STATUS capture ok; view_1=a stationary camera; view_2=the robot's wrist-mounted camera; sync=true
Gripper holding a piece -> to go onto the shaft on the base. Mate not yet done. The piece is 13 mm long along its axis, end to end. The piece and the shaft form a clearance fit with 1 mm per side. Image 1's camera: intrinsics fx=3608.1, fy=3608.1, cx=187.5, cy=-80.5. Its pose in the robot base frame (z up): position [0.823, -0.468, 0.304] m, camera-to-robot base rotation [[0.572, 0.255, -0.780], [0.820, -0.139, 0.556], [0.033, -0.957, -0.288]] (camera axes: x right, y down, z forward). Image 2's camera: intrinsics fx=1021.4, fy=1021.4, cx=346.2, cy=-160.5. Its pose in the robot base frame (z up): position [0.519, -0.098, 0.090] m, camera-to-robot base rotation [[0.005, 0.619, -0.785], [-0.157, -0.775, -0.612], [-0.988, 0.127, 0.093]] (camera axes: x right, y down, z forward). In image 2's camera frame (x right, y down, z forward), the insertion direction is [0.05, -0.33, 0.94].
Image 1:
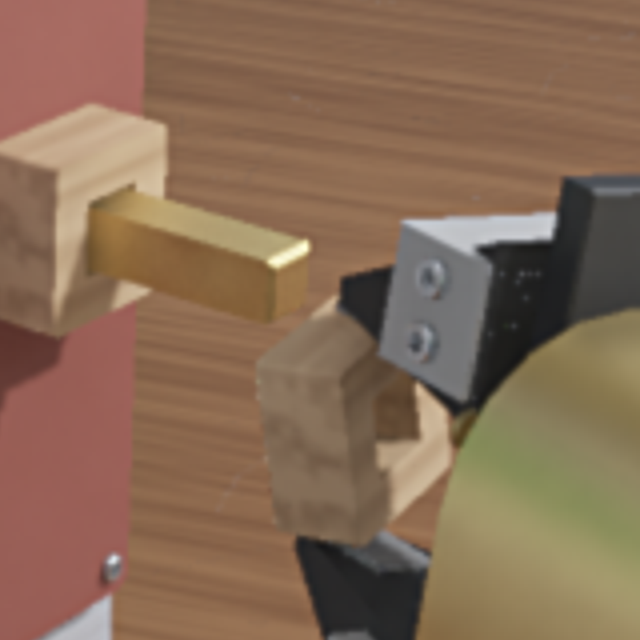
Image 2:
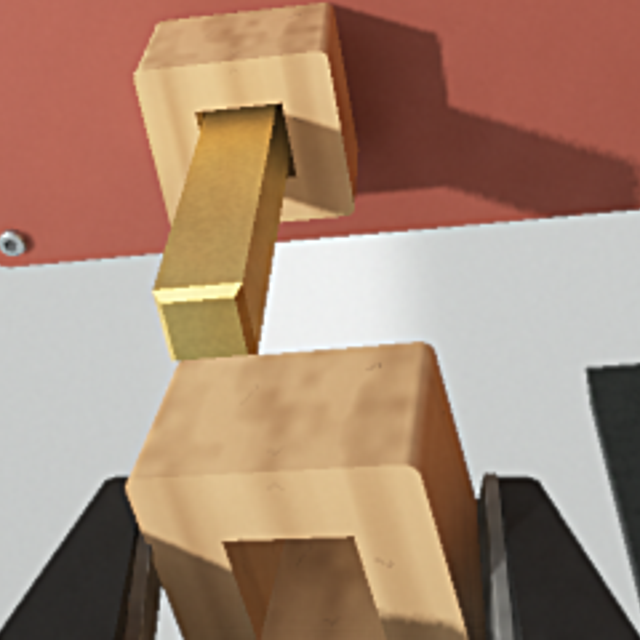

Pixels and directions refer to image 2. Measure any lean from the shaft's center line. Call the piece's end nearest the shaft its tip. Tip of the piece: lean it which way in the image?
Left

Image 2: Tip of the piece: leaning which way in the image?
Right

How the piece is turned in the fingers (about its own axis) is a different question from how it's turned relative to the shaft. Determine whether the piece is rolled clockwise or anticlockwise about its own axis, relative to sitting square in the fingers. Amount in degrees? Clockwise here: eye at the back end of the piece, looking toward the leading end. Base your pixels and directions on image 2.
15 degrees anticlockwise

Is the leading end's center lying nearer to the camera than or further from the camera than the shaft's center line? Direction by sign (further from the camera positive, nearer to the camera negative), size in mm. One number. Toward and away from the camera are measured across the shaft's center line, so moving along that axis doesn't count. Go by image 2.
4

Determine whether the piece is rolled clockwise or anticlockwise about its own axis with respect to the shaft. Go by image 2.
anticlockwise

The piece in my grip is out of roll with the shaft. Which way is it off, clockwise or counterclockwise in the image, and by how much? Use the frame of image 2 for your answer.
Counterclockwise, by 6°.
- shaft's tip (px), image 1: (291, 284)
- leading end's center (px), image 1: (312, 407)
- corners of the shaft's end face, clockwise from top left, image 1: (276, 266), (308, 250), (306, 302), (274, 319)
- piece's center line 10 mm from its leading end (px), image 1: (378, 418)
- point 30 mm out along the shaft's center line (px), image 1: (484, 343)
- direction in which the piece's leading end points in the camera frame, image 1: [-0.84, -0.07, 0.54]
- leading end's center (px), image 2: (333, 457)
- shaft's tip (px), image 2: (204, 329)
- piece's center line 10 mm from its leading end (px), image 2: (311, 559)
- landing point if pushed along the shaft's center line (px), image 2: (339, 377)
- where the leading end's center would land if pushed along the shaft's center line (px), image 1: (255, 388)
